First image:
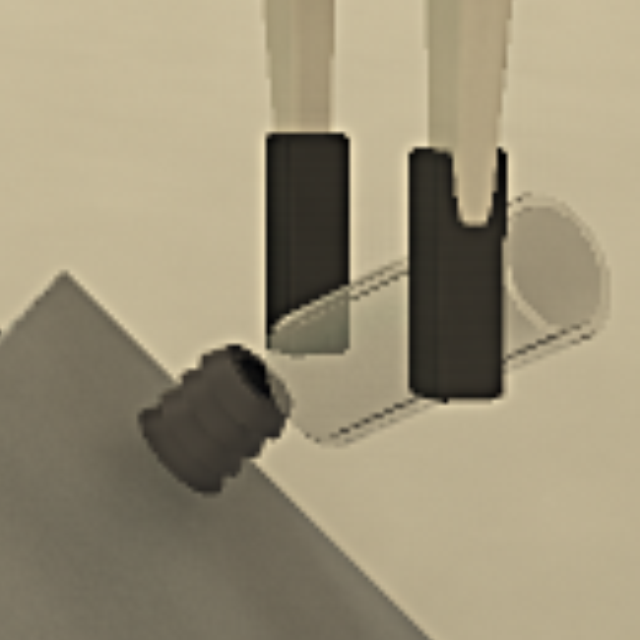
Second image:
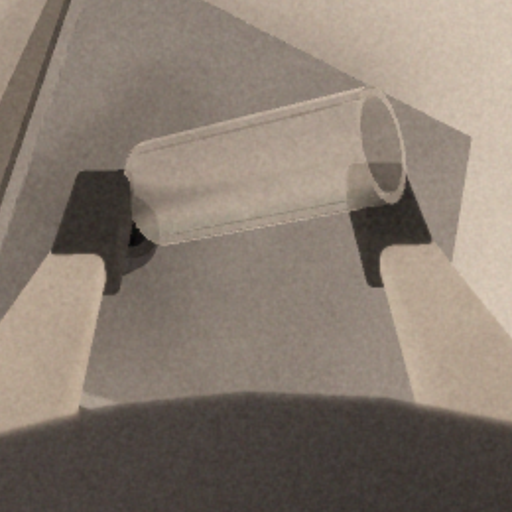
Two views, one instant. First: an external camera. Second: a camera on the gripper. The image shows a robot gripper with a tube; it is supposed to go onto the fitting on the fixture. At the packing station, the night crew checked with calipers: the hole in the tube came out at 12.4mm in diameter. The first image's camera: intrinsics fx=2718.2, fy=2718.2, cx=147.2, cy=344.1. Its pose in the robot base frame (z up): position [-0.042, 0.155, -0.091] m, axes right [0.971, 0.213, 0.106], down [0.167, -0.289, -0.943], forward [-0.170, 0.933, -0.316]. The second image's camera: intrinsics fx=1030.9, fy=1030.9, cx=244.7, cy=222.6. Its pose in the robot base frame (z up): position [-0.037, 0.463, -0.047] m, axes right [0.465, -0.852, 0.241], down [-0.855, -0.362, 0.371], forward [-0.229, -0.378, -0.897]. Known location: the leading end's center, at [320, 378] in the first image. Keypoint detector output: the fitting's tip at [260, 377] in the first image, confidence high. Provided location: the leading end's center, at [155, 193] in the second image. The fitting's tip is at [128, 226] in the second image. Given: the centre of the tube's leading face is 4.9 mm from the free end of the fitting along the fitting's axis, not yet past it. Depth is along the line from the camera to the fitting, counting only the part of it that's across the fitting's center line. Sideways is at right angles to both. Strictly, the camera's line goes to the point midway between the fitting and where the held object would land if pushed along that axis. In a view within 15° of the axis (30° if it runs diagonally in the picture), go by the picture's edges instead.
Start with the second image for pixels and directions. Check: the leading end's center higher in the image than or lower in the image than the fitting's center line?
higher

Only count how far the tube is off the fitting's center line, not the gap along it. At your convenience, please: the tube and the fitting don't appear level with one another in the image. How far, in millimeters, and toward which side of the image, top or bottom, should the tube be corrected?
Toward the bottom, 2.0 mm

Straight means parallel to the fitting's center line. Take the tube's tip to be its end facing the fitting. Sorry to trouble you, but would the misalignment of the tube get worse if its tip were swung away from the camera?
No

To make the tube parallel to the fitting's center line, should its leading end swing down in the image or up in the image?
down

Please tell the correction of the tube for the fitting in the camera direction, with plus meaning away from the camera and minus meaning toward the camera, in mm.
-3.8 mm

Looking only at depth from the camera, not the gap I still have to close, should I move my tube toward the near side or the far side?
Toward the near side.
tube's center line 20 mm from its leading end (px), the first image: [449, 317]
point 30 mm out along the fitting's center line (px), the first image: [466, 187]
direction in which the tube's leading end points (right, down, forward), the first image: [-0.59, 0.31, 0.75]
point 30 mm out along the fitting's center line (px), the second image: [225, 169]
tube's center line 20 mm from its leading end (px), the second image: [278, 166]
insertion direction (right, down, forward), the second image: [-0.47, 0.23, 0.85]
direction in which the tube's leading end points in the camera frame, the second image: [-0.85, 0.16, 0.50]
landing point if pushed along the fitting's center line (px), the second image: [141, 201]
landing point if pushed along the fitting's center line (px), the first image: [287, 408]

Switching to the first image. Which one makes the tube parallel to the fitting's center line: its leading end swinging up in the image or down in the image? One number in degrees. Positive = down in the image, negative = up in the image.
12

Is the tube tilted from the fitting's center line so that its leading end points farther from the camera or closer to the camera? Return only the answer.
farther

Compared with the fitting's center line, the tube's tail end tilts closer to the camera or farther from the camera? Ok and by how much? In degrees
28° closer
